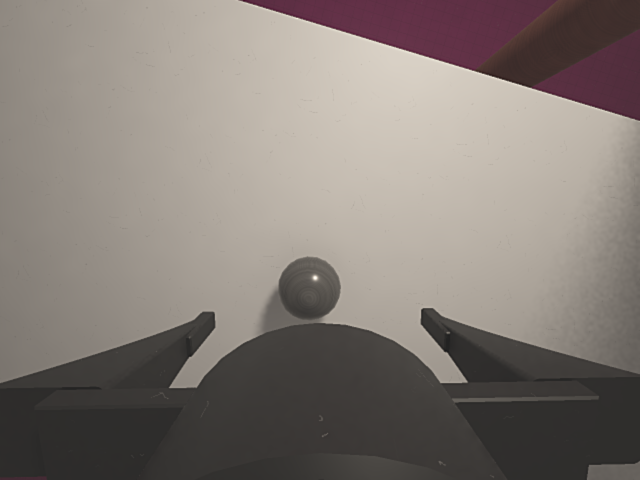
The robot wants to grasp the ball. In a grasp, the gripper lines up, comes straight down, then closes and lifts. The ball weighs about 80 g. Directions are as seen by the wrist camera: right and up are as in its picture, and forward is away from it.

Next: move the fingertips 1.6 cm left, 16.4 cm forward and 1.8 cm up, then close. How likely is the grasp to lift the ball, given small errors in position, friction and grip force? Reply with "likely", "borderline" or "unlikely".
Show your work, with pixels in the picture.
Open fingertips: (259, 257) and (348, 256)
Their height above the table: 0.8 cm
Way in: clear.
The fingers overlap it by 4.3 cm from their tips.
They only catch its edge, so the first finger pushes it aside.
Answer: unlikely

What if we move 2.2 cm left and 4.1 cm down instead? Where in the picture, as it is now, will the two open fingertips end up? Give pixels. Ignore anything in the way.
(169, 406) and (374, 403)

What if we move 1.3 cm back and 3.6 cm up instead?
(204, 243) and (432, 240)

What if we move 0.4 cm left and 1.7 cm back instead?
(188, 332) and (426, 328)

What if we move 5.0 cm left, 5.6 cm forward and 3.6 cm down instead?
(174, 347) and (316, 345)
